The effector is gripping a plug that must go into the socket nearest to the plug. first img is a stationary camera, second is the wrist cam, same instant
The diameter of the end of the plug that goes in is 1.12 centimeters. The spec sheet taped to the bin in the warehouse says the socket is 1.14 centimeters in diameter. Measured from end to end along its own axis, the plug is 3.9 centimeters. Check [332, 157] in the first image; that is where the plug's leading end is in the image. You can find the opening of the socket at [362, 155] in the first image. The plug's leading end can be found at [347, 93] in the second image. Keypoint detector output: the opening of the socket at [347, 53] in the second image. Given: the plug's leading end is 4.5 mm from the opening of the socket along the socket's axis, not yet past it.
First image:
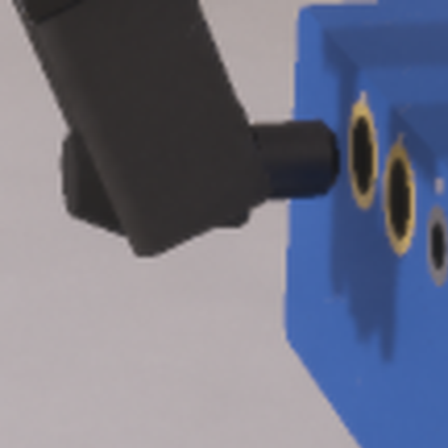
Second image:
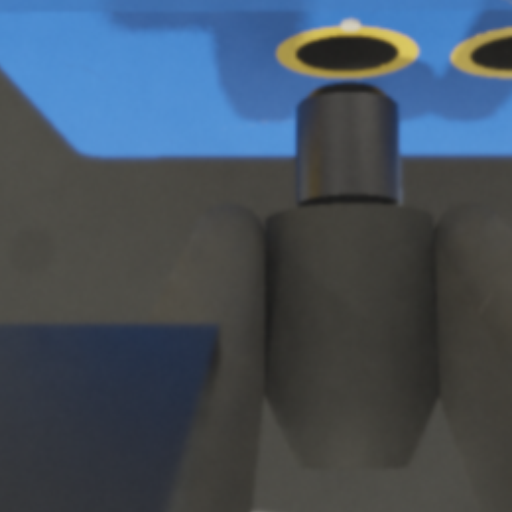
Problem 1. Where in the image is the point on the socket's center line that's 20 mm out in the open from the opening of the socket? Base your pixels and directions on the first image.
[229, 164]
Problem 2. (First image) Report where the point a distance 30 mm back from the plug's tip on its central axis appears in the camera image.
[131, 171]
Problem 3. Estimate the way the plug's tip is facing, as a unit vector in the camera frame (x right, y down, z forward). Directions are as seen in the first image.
[0.98, -0.10, 0.14]
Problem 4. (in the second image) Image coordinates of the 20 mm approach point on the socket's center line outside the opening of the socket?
[349, 234]
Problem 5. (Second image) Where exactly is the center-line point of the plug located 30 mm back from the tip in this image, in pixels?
[351, 373]
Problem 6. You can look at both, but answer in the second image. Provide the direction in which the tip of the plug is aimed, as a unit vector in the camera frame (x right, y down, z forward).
[-0.01, -0.99, 0.17]
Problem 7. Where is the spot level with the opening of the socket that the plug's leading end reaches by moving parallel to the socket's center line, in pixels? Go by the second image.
[346, 54]
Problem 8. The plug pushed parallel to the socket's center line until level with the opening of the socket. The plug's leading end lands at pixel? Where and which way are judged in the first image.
[362, 155]
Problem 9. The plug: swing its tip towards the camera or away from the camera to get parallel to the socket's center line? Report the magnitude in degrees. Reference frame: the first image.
Towards, 0.2°
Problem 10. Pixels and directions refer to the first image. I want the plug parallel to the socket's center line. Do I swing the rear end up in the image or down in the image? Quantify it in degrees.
Up, 0.2°
